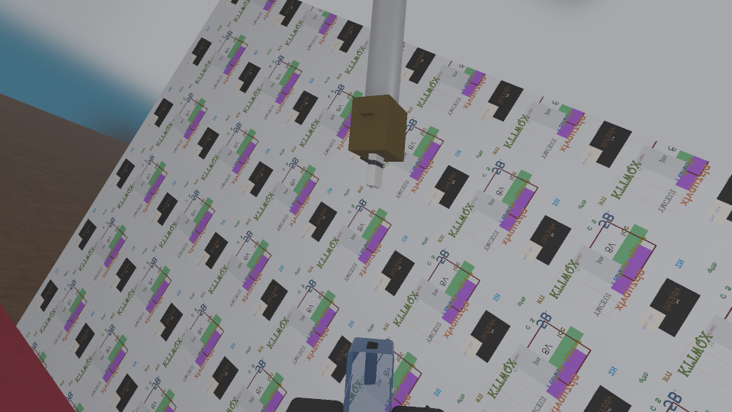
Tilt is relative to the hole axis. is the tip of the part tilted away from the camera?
yes

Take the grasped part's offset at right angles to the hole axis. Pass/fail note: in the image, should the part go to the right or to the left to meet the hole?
To the right

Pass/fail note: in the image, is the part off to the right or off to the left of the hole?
Off to the left
